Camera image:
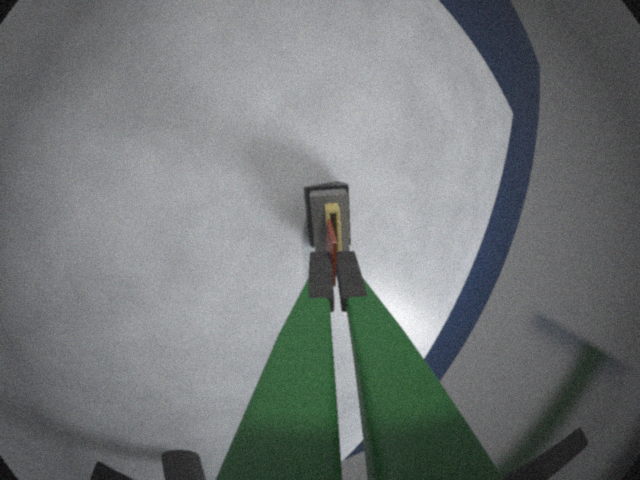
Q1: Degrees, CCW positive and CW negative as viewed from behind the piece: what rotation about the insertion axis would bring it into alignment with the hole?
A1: 4.0°
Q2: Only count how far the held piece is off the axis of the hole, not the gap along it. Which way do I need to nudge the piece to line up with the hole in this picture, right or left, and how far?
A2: Right, 3.9 mm
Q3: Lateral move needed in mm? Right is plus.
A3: 3.9 mm
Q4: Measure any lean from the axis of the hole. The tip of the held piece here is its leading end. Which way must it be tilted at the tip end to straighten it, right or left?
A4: right
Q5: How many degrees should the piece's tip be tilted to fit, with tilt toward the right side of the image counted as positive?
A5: 2.9°
